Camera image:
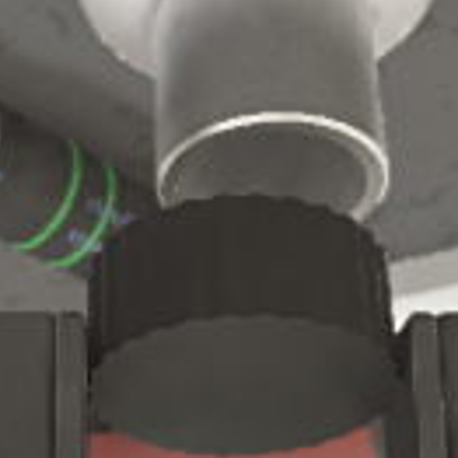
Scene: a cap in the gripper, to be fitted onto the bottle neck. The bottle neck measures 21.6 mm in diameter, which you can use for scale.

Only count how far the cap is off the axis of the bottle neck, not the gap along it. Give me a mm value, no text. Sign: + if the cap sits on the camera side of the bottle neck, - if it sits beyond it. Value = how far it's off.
-1.7

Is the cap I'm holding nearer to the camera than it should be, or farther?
It's farther than it should be.

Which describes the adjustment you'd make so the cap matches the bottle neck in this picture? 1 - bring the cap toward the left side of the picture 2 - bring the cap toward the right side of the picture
2

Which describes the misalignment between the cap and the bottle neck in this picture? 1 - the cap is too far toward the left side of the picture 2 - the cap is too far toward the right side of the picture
1

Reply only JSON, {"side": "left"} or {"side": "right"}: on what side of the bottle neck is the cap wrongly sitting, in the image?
{"side": "left"}
